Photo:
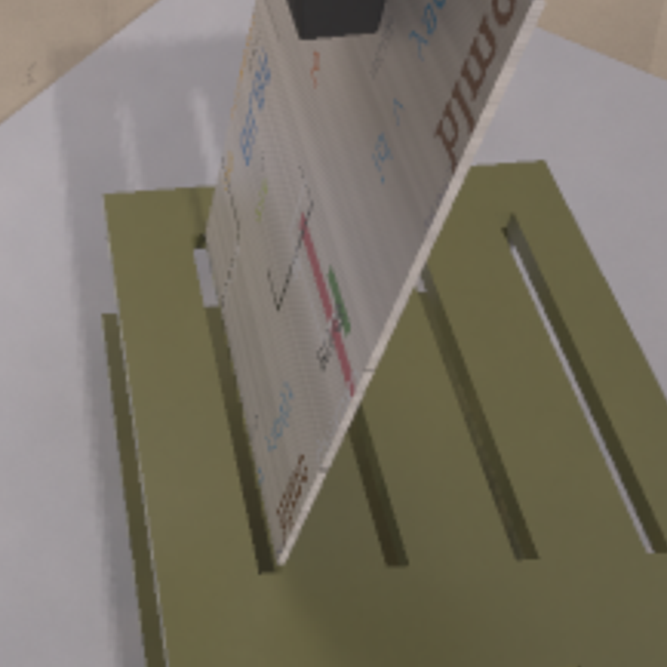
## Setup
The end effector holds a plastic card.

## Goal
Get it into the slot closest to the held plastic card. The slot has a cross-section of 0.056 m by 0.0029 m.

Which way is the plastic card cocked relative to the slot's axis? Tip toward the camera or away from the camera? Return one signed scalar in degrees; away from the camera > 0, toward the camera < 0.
-2
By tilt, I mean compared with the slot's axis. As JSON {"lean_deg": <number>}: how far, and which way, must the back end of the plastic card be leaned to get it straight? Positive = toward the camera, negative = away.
{"lean_deg": 2}
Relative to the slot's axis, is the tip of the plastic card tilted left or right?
Left
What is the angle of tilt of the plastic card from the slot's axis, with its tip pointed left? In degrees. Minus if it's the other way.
3
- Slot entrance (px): (230, 384)
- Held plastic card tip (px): (239, 380)
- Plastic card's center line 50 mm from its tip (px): (317, 121)
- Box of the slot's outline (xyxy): [189, 233, 282, 574]
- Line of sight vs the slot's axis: 33 degrees
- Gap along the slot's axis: 2.2 mm
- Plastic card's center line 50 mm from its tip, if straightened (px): (289, 126)
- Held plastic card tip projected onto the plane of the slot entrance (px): (238, 388)
